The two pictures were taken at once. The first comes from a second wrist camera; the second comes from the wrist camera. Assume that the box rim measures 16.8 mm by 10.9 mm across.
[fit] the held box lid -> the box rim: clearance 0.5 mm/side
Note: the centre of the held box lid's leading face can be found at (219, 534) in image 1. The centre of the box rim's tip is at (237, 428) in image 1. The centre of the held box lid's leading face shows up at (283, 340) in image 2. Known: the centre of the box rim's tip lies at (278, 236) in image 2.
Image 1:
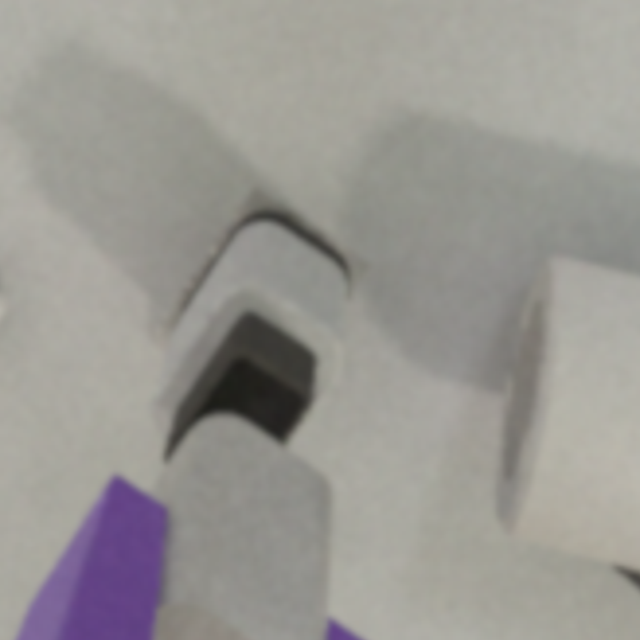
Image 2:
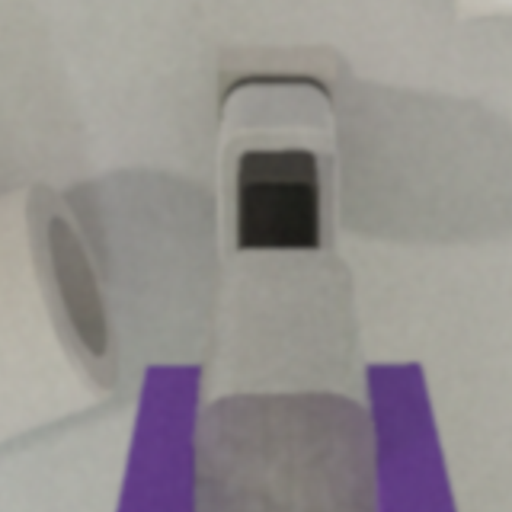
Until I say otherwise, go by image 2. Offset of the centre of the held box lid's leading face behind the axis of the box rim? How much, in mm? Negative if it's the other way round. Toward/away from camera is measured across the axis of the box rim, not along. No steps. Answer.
2
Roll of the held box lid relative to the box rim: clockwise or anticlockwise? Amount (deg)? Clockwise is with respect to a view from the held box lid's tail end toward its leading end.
0 degrees
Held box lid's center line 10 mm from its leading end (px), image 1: (207, 595)
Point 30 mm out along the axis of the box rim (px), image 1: (206, 584)
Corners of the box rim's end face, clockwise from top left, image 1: (237, 340), (319, 395), (237, 514), (157, 460)
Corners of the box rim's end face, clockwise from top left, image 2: (235, 175), (319, 175), (320, 296), (238, 297)
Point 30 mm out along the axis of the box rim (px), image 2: (279, 349)
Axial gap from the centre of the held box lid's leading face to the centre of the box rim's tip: 25 mm
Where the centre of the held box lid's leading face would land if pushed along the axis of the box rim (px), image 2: (281, 249)
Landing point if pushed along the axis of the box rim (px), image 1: (243, 413)
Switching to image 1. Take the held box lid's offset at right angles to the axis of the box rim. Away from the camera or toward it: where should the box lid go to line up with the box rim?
Away from it
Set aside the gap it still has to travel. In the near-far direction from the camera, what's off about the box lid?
It's too near the camera.
